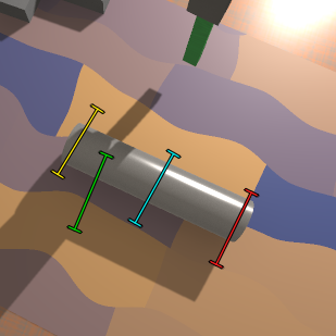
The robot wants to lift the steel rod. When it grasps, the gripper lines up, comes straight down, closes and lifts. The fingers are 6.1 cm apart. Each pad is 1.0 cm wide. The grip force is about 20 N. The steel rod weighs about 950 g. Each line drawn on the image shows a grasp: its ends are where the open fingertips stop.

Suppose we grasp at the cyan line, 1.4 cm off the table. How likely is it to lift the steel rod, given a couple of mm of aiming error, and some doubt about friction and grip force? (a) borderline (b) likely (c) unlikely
b
